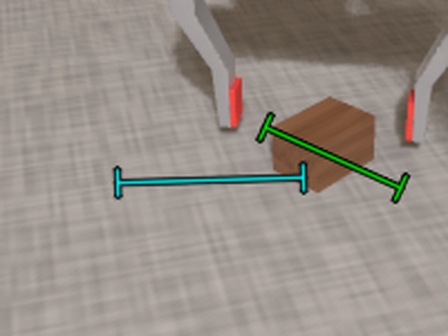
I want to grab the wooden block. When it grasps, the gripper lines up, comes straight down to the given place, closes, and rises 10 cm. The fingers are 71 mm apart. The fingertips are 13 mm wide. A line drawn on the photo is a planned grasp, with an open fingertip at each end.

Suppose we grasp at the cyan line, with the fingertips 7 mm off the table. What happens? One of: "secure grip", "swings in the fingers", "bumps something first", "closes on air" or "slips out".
bumps something first
